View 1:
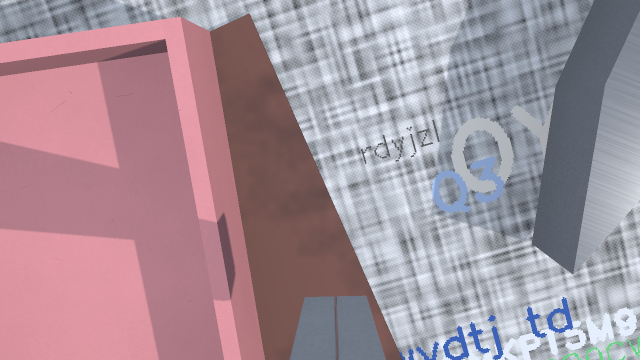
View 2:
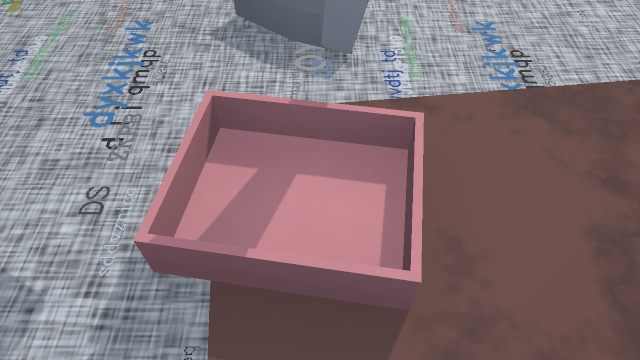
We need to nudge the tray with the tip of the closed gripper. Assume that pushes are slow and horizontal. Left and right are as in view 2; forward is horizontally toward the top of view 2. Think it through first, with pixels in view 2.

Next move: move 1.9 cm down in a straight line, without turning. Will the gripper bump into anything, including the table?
Path of the gripper's tip: (338, 45) to (336, 76)
Height above the table: 4.3 cm to 2.4 cm
Nothing is in the way.
Answer: No
